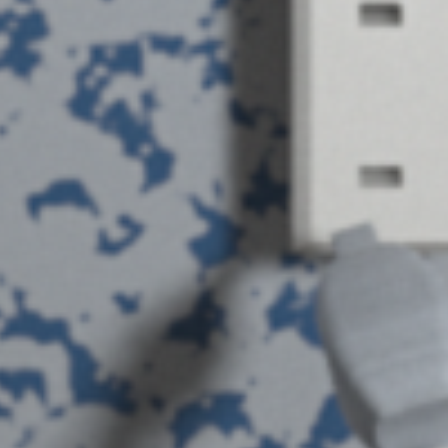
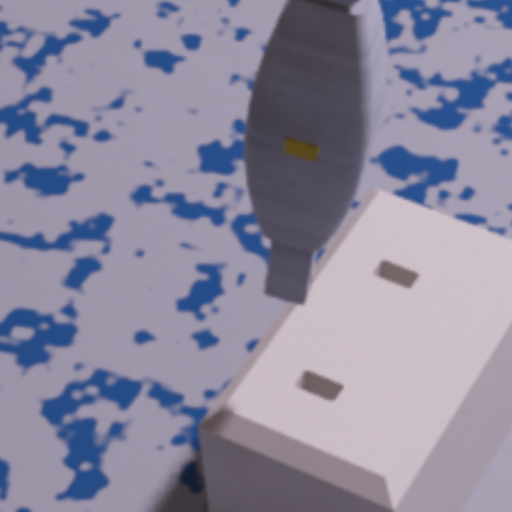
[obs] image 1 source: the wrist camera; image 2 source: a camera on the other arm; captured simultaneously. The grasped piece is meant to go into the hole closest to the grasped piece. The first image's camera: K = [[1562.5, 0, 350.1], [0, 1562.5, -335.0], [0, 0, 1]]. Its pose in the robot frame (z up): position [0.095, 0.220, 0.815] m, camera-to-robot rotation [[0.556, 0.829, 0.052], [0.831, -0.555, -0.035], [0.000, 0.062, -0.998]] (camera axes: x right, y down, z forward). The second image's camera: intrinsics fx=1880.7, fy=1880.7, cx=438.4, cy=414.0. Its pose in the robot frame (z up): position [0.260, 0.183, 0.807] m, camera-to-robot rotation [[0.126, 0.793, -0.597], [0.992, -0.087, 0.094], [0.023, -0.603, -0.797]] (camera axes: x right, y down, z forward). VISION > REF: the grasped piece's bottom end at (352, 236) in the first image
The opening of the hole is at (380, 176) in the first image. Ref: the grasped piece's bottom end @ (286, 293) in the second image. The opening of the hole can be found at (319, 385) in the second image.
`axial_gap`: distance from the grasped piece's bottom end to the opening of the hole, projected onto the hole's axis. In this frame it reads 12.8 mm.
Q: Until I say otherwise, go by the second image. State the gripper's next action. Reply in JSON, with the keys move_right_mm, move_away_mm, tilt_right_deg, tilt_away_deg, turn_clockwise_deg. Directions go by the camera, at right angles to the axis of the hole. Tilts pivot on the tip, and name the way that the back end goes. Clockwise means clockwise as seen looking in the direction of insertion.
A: {"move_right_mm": 2.6, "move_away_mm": -1.0, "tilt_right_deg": -8, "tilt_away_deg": 1, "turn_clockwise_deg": 14}
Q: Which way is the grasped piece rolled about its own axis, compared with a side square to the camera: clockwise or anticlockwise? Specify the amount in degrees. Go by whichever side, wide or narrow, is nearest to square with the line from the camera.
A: 9° clockwise
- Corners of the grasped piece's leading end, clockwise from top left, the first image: (329, 232), (371, 220), (376, 240), (334, 253)
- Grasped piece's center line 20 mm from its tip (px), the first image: (386, 328)
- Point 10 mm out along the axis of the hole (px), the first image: (382, 218)
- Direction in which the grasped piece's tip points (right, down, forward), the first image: [-0.13, 0.00, 0.99]
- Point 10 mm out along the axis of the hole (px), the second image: (316, 319)
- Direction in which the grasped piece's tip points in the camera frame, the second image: [-0.17, 0.60, 0.79]
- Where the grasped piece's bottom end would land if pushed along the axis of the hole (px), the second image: (292, 379)
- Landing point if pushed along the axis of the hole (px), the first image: (352, 181)
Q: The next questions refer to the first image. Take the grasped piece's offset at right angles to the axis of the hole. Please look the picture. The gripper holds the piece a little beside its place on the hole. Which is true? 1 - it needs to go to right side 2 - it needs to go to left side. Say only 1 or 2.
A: 1
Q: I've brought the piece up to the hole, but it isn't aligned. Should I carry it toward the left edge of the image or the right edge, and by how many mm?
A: The right edge, 2.7 mm
